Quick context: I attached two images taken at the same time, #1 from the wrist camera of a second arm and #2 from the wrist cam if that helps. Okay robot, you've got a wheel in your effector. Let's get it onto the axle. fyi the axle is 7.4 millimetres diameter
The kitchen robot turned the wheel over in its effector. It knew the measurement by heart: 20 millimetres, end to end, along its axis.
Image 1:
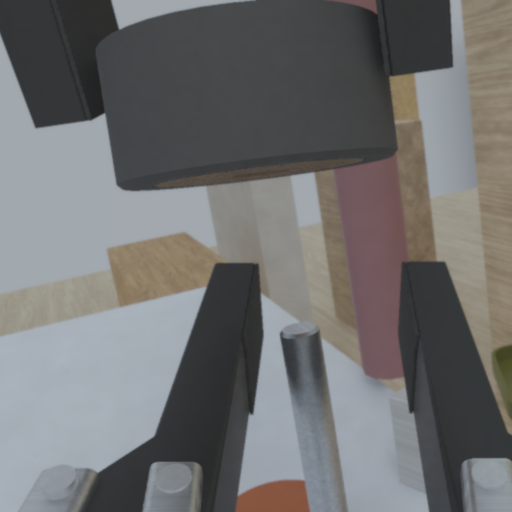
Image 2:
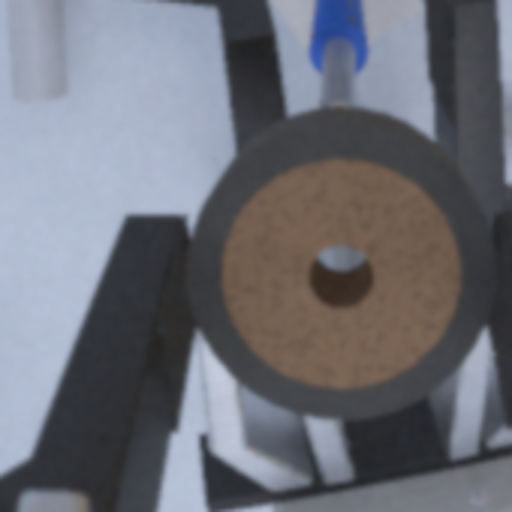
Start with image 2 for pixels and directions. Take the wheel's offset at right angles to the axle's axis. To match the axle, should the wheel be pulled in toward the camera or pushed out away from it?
Pulled in
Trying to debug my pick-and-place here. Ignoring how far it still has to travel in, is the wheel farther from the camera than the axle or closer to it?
Farther
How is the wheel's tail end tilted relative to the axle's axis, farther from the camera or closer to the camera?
Closer
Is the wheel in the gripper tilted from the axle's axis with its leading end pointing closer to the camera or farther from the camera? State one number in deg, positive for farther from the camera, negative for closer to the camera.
9
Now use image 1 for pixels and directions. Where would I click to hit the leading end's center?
(260, 173)
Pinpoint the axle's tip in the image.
(299, 328)
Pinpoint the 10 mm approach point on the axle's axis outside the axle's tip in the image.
(290, 275)
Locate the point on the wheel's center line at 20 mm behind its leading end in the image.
(242, 44)
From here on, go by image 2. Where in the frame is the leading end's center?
(342, 242)
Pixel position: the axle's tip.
(338, 122)
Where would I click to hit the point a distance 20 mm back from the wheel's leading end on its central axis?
(341, 277)
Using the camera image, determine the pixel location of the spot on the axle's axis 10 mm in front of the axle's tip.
(338, 138)
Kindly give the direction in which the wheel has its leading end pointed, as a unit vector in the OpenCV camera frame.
[0.00, -0.22, 0.98]
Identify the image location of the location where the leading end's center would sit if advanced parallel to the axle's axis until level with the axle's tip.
(341, 177)
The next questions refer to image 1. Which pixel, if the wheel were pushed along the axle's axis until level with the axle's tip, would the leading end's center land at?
(290, 350)
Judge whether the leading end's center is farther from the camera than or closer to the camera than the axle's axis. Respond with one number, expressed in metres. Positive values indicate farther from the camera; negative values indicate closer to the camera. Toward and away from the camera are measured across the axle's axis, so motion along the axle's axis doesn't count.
-0.011
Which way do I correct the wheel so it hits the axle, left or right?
right
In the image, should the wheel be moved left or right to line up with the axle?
Right
